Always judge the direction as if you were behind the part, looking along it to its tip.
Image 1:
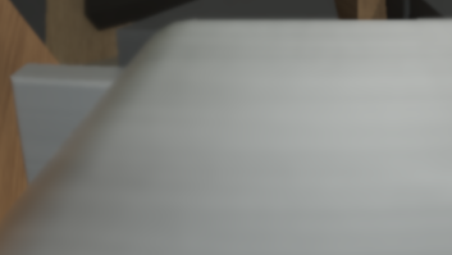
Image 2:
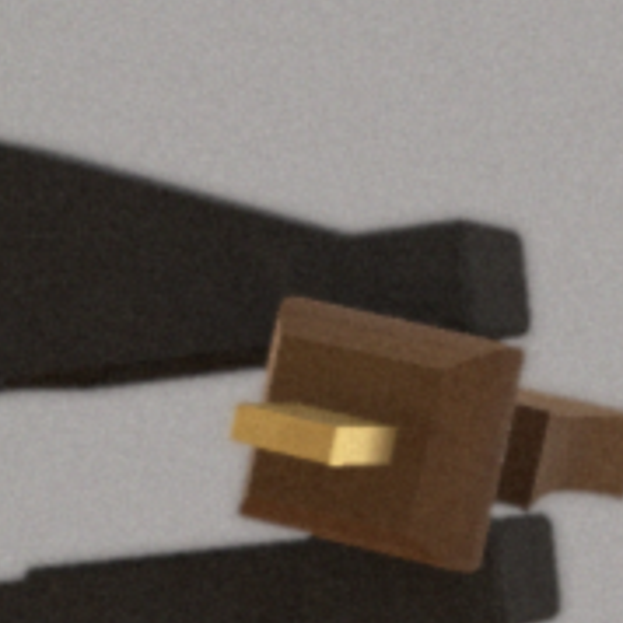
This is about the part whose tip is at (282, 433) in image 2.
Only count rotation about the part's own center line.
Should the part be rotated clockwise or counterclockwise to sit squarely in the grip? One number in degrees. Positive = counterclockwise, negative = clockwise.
-19
